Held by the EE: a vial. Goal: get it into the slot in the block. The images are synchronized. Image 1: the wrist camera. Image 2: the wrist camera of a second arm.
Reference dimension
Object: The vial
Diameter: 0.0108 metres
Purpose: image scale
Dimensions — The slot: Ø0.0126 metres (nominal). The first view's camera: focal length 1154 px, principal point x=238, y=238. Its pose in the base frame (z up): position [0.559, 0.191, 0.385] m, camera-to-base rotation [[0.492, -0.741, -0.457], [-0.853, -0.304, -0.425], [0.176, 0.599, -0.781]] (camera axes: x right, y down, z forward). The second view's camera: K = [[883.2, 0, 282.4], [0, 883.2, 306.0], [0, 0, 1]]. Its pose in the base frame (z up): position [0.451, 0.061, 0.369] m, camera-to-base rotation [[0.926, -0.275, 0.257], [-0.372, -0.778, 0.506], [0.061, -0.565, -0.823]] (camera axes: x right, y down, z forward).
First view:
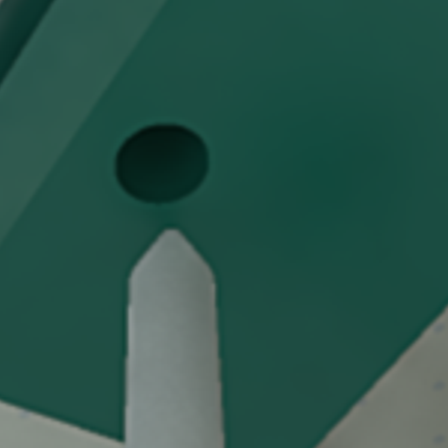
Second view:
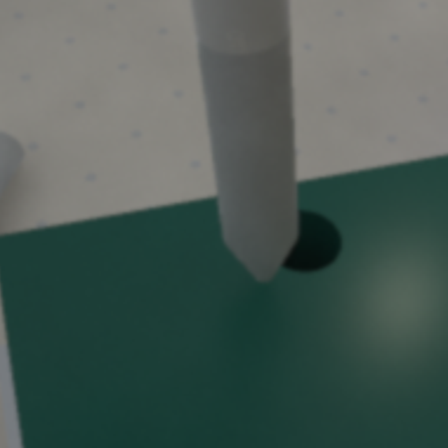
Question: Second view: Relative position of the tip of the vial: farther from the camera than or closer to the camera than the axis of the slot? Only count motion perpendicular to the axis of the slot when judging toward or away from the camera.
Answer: Closer

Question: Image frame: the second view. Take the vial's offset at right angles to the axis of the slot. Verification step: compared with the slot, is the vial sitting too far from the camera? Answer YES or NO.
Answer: NO

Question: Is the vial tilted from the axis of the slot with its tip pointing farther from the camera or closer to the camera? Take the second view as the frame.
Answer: Closer

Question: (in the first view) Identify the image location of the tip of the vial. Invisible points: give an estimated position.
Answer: x=171, y=237

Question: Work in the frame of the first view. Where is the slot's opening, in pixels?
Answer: x=162, y=164

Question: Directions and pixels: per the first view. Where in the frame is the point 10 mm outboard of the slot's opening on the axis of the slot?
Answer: x=172, y=208

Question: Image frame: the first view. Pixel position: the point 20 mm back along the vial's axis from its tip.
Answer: x=172, y=338

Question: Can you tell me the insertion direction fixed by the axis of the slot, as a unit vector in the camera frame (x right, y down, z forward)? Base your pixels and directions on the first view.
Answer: [-0.18, -0.60, 0.78]

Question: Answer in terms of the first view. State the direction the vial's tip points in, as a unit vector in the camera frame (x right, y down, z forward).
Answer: [-0.06, -0.61, 0.79]

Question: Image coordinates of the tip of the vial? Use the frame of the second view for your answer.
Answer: x=264, y=275

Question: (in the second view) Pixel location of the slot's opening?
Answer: x=302, y=240

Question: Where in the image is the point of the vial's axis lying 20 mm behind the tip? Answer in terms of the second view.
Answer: x=256, y=178

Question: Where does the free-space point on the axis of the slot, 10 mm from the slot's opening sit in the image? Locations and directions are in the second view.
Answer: x=308, y=198

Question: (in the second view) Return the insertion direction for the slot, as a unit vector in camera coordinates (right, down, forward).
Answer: [-0.06, 0.56, 0.82]

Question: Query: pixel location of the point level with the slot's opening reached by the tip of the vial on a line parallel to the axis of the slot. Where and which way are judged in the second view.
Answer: x=263, y=283

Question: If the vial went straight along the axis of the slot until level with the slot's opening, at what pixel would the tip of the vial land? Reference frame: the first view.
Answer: x=169, y=228
